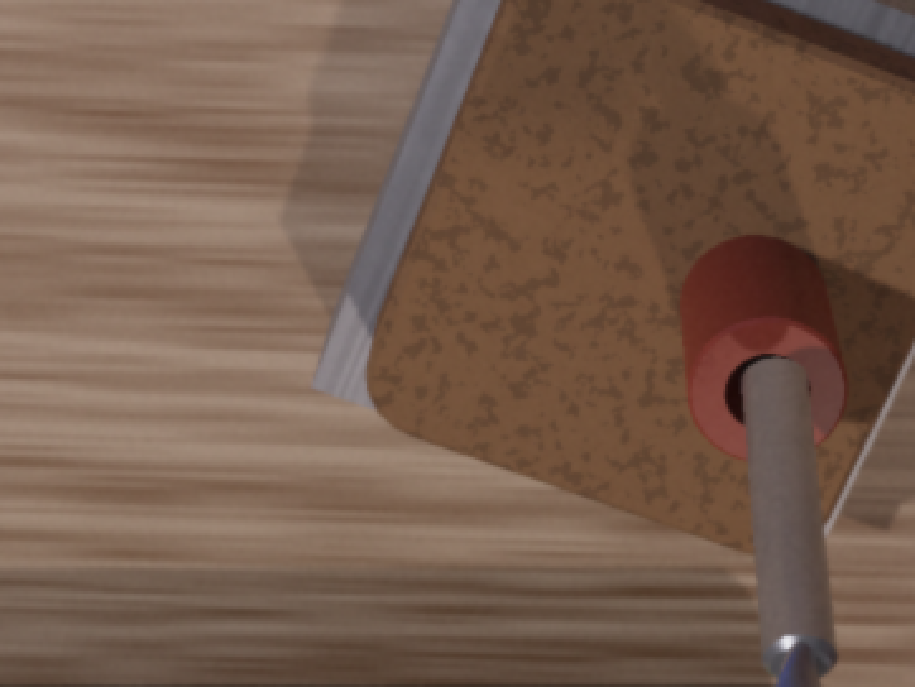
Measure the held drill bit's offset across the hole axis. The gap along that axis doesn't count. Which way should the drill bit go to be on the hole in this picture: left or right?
left
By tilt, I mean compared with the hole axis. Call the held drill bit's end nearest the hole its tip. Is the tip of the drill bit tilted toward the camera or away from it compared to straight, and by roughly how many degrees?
Toward the camera, 20°
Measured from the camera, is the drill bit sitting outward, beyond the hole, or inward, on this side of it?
Inward
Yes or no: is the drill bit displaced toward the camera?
Yes
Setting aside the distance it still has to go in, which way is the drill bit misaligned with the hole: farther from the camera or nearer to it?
Nearer
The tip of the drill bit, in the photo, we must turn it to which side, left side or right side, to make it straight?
left
